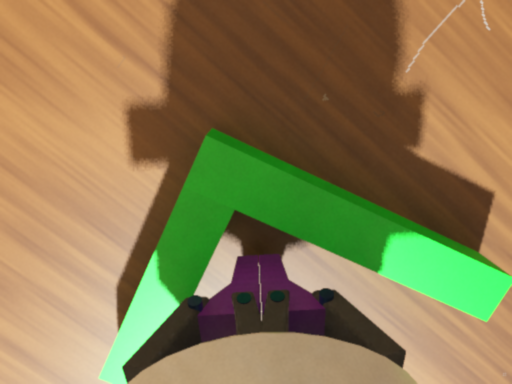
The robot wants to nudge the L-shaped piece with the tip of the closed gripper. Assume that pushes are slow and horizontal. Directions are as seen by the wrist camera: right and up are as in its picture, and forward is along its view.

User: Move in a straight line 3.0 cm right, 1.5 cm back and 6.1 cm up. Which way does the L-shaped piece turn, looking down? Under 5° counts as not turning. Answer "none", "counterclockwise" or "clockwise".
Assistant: none

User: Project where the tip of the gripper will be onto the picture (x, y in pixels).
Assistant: (348, 103)

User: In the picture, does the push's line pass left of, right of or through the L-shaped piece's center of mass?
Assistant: Through it
